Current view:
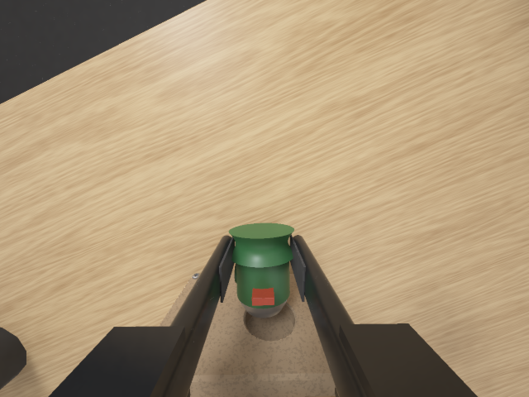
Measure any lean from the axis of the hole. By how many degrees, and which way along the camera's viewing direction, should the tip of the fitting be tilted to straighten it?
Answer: 6° away from the camera
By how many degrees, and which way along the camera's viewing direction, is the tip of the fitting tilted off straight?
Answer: 6° toward the camera
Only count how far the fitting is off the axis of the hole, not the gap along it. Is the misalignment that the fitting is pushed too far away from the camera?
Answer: Yes
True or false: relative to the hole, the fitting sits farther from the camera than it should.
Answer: True
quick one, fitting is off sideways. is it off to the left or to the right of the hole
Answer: to the left
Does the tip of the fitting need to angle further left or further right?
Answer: Further left
